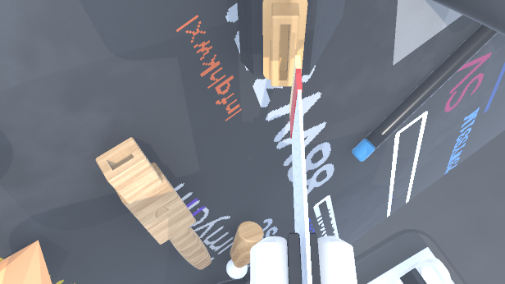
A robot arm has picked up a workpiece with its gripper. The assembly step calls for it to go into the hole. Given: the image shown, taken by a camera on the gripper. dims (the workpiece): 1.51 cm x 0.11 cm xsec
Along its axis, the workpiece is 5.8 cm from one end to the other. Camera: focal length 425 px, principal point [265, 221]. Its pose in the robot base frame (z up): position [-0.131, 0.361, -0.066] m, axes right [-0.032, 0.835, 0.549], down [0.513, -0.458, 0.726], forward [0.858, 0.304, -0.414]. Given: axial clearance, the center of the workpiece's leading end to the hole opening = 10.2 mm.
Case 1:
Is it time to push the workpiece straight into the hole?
No. Shift the workpiece 2.2 mm to the left and 0.5 mm away from the viewer. Then push it straight in.
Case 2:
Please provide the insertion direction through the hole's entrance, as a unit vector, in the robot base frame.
[-0.02, 0.55, -0.84]
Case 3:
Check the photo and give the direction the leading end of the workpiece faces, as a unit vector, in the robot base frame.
[-0.02, 0.55, -0.84]
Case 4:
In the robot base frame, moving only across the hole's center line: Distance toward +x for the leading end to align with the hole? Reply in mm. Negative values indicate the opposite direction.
0.8
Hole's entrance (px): [284, 55]
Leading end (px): [294, 83]
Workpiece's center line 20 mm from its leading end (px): [297, 152]
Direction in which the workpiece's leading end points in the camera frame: [0.00, -0.87, 0.49]
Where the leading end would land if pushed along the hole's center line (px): [293, 52]
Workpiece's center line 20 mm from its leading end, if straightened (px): [297, 152]
